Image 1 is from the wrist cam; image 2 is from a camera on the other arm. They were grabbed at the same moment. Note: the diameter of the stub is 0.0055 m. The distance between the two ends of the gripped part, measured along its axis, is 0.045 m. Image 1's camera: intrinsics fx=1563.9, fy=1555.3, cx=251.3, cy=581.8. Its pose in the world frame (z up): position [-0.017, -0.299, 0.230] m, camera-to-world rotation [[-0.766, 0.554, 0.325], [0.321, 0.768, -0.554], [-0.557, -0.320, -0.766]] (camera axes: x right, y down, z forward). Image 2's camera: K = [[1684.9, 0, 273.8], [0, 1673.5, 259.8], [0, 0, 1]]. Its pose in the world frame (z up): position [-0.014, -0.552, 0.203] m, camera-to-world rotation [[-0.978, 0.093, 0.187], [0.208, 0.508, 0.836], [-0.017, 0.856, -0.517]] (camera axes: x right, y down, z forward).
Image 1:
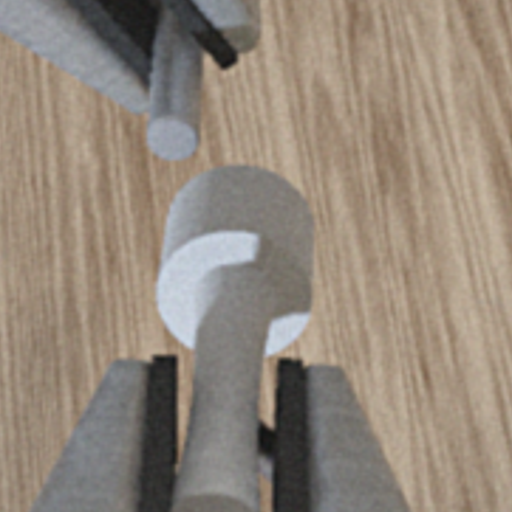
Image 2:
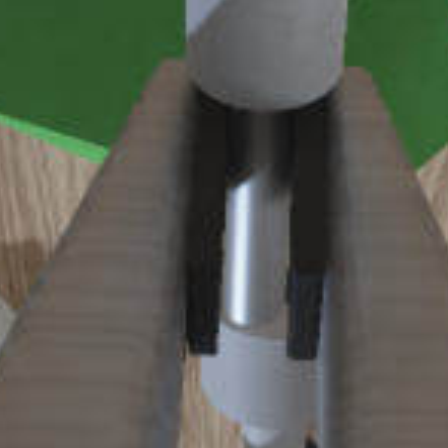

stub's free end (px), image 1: [173, 140]
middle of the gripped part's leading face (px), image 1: [240, 228]
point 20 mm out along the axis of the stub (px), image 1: [164, 268]
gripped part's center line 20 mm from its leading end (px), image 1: [230, 346]
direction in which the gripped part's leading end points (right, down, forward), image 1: [0.04, -0.71, 0.70]
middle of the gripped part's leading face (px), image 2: [276, 284]
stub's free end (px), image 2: [254, 307]
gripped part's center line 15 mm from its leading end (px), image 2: [274, 396]
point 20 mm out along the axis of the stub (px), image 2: [248, 445]
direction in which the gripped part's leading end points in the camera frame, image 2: [0.01, -0.77, -0.63]
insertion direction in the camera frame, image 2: [0.04, -0.71, -0.71]
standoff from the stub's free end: 6 mm
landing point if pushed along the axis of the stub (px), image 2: [279, 238]
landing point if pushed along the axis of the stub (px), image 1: [241, 190]

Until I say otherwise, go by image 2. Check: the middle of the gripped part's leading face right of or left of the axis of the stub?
right

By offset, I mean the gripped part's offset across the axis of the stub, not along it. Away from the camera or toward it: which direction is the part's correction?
Toward the camera.

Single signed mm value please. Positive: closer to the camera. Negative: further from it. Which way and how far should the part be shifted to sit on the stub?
9

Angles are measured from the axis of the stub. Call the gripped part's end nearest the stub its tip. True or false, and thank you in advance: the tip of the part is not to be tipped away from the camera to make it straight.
True

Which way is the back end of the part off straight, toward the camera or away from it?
Toward the camera, by 6°.

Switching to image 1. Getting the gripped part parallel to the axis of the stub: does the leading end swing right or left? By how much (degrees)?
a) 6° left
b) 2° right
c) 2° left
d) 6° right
c

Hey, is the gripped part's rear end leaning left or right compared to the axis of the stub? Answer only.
left
